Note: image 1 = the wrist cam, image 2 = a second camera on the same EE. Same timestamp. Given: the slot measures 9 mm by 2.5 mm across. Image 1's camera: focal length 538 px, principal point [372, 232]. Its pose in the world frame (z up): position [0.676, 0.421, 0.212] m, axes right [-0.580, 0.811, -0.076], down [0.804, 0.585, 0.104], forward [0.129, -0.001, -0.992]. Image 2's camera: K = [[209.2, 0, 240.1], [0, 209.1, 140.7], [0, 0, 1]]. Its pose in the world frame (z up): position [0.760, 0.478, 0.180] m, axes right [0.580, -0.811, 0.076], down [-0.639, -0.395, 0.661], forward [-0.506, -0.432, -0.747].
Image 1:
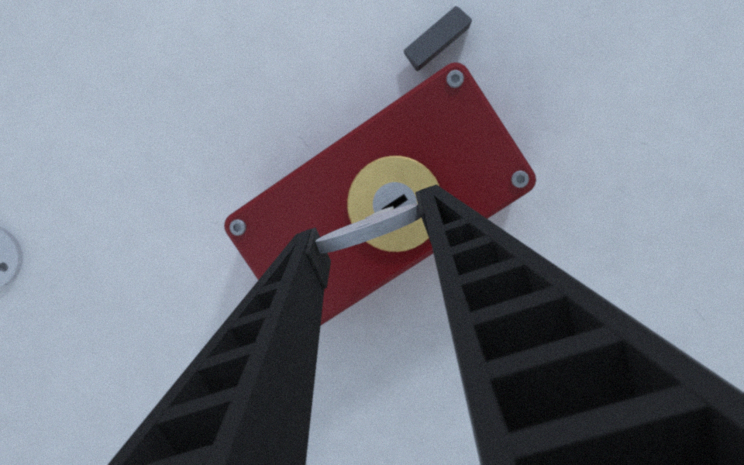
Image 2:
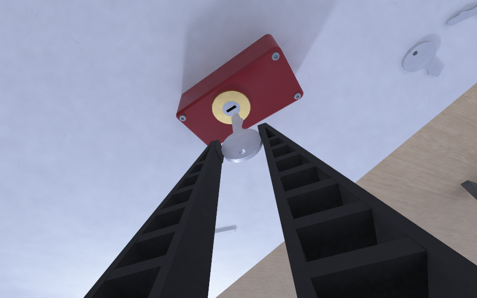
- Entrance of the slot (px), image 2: [231, 108]
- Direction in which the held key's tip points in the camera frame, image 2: [-0.10, -0.64, 0.76]
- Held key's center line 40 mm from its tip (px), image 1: [367, 230]
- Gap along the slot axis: 0.0116 m
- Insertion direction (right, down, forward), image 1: [0.08, -0.10, 0.99]
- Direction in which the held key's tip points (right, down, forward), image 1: [0.10, -0.13, 0.99]
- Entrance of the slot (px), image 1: [394, 204]
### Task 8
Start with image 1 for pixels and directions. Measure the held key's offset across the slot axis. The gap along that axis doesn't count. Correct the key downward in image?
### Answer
No
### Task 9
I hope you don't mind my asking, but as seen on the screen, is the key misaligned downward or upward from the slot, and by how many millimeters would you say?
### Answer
Downward, 2.2 mm
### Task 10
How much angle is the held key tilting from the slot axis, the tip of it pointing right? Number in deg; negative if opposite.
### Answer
1.6
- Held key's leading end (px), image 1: [381, 213]
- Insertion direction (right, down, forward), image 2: [-0.08, -0.66, 0.75]
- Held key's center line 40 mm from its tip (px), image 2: [242, 149]
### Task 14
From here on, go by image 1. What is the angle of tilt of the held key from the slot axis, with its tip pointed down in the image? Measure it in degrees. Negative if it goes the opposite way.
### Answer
-1.7
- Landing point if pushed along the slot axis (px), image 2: [235, 106]
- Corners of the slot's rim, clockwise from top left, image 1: [381, 208], [404, 193], [408, 199], [385, 214]
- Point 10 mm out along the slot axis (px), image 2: [231, 115]
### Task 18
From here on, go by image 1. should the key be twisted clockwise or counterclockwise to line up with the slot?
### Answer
counterclockwise
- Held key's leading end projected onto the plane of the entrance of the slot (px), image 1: [383, 211]
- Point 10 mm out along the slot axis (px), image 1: [393, 206]
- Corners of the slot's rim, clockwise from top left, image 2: [225, 110], [235, 104], [236, 107], [227, 112]
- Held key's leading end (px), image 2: [236, 114]
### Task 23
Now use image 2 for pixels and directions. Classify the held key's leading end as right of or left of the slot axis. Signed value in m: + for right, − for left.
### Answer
0.0037
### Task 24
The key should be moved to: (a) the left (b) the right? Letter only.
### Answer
a
